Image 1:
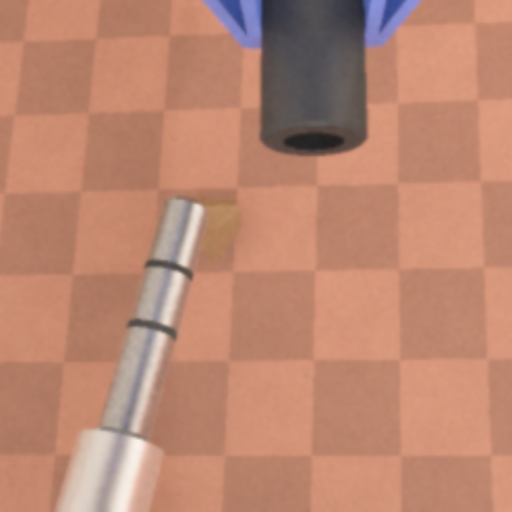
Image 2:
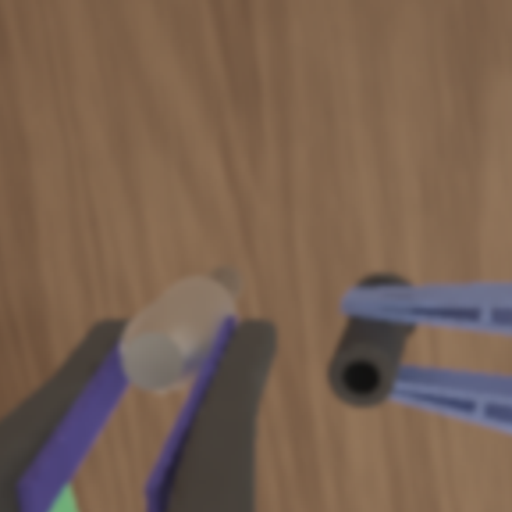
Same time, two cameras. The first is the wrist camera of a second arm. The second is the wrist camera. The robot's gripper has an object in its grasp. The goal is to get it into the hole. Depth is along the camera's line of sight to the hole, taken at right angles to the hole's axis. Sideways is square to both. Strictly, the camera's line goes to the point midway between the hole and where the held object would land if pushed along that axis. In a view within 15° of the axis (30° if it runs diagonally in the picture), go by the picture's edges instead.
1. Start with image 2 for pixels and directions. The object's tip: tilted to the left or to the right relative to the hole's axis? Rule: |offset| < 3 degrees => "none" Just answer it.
none

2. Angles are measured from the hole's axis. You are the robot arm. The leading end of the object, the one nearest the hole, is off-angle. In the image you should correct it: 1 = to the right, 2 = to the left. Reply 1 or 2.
1

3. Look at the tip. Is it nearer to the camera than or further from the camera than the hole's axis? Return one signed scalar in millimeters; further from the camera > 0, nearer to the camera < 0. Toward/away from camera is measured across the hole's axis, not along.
-4.4

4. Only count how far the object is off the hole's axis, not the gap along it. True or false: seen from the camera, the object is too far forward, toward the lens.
True

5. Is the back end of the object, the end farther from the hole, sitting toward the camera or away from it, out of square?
Toward the camera

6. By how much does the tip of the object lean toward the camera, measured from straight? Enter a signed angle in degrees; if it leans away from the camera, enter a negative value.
-14.4°
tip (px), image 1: [187, 203]
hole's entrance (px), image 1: [313, 141]
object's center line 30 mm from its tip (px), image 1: [120, 443]
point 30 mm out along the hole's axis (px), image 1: [316, 425]
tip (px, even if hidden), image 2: [225, 281]
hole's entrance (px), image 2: [361, 377]
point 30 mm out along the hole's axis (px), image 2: [332, 465]
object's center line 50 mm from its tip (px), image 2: [172, 340]
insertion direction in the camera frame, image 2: [0.09, -0.28, 0.96]
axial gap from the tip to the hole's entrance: 0.7 mm
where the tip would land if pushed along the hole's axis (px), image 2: [226, 280]
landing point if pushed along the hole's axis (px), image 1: [187, 198]

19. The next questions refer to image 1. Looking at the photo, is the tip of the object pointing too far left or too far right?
It's pointing too far right.

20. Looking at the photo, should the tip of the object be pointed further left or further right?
It should be pointed further left.

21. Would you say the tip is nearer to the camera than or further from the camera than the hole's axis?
further

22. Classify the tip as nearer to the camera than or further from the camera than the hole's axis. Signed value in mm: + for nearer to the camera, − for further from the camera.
-24.8
